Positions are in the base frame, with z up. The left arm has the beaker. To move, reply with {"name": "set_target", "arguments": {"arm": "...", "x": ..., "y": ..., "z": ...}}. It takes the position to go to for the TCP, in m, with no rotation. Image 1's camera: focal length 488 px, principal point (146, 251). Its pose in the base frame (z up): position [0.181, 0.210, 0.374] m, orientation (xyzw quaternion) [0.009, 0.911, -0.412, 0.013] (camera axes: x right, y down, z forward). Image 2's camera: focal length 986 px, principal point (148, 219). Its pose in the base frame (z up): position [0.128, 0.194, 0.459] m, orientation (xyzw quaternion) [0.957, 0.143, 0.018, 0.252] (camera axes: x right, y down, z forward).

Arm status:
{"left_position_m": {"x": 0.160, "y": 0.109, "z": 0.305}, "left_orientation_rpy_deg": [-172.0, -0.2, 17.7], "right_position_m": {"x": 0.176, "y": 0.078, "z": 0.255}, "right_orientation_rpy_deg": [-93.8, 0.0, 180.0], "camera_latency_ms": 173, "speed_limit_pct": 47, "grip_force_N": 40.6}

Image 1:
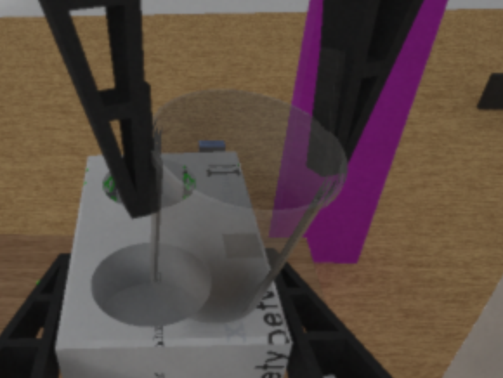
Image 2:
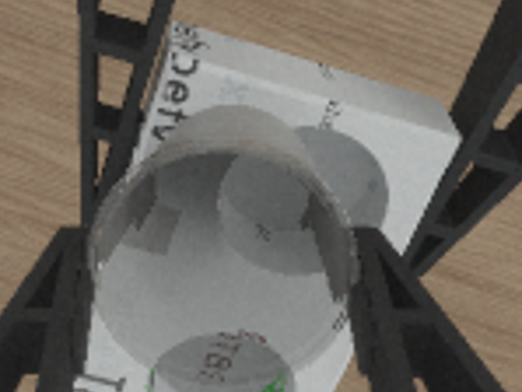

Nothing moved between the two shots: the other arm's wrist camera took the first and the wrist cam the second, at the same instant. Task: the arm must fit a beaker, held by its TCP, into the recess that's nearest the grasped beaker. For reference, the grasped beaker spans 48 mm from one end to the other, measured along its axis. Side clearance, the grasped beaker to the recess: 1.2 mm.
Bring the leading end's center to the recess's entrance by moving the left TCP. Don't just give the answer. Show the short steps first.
Now at {"x": 0.160, "y": 0.109, "z": 0.305}
Move by {"x": 0.017, "y": -0.002, "z": -0.004}
x: 0.160 + 0.017 = 0.177
y: 0.109 - 0.002 = 0.107
z: 0.305 - 0.004 = 0.301
=> {"name": "set_target", "arguments": {"arm": "left", "x": 0.177, "y": 0.107, "z": 0.301}}
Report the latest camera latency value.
173 ms
